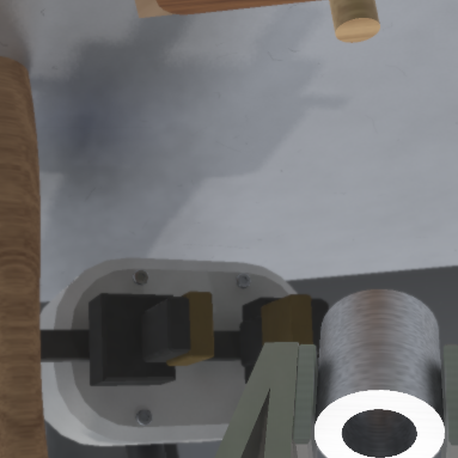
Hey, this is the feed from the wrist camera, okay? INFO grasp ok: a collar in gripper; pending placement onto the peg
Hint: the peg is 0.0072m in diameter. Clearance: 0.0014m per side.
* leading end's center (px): [379, 331]
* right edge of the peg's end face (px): [380, 26]
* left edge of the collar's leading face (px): [322, 337]
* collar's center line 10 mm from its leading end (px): [379, 381]
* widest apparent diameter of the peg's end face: 46 px
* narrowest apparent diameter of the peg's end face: 23 px
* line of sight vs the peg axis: 60 degrees
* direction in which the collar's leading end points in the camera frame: [0.02, -0.69, 0.73]
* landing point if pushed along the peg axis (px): [326, 39]
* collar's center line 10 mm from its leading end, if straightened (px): [391, 398]

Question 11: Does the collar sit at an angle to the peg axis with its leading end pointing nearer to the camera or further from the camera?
further

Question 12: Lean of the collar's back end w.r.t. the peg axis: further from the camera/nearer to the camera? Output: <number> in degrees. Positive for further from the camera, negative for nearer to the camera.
-34

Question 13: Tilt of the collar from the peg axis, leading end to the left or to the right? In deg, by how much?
7 degrees right

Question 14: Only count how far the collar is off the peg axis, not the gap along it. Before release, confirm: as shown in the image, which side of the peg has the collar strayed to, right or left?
Left
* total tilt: 35 degrees
